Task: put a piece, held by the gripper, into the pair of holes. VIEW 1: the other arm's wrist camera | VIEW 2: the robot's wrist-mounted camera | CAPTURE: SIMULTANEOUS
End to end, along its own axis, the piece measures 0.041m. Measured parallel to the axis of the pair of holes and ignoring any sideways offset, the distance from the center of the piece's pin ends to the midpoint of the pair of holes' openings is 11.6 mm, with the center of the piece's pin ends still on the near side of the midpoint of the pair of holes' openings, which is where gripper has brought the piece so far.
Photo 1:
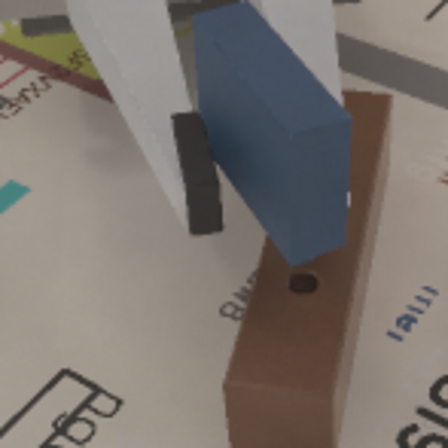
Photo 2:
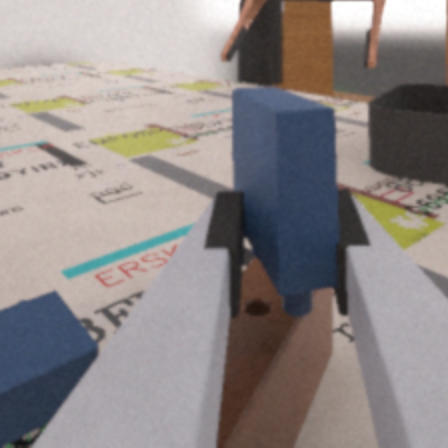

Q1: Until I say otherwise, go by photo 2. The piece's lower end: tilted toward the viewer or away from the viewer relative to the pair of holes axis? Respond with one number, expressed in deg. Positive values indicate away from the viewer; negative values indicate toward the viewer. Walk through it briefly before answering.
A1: If it were straight, the piece would be seen about 62° from end-on
It's seen about 65° from end-on
Its rear end leans 65 - 62 = 3° away from the viewer, so its lower end points toward the viewer
=> -3

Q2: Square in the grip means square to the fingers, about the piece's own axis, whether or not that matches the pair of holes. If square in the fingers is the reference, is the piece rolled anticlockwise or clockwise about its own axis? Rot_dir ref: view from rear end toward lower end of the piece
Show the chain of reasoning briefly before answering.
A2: Across its lower end, its midline runs from (266, 281) to (290, 277)
Square in the fingers, that would run from (265, 279) to (291, 279)
So it's rolled about 16° anticlockwise
=> Anticlockwise

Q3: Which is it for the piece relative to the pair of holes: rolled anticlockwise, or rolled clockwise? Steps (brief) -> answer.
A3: Across its lower end, its midline runs from (266, 281) to (290, 277)
Matched to the pair of holes, that would run from (266, 277) to (290, 281)
So it's rolled about 39° anticlockwise
=> Anticlockwise

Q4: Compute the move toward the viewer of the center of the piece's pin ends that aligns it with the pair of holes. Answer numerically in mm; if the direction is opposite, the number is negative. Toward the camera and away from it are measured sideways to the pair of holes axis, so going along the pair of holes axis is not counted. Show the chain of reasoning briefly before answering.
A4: Photo 2: lower end at (278, 279), pair of holes at (234, 339)
Photo 1: lower end at (270, 216), pair of holes at (313, 240)
Let g be the gap along the axis, d the offset away from photo 2's camera, and s the offset to the right in photo 2
s ≈ 9.9 mm
In photo 2 it looks 10.7 mm out along the axis: 0.84 g + 0.54 d - 0.02 s = 10.7
In photo 1 it looks 5.3 mm out along the axis: 0.71 g - 0.68 d - 0.16 s = 5.3
Solving: g = 11.7 mm, d = 2.0 mm
=> 2.0
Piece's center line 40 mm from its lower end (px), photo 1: (267, 66)
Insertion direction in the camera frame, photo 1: [-0.01, 0.72, 0.69]
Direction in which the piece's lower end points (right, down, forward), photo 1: [-0.04, 0.70, 0.72]
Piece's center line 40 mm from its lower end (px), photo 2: (275, 100)
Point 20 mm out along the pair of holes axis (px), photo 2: (235, 245)
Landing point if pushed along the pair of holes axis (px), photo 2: (278, 332)
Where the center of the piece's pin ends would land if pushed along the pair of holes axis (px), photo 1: (272, 254)
